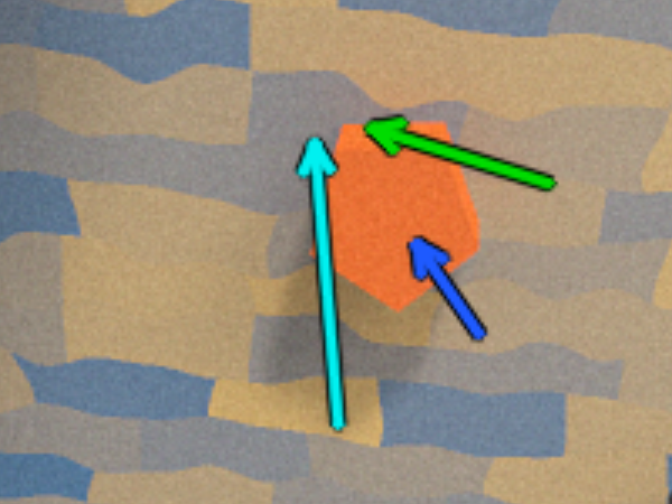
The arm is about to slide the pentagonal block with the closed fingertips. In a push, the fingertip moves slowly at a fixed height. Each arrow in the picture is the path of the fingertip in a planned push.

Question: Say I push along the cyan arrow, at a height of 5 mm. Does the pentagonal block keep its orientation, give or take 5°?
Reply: No.
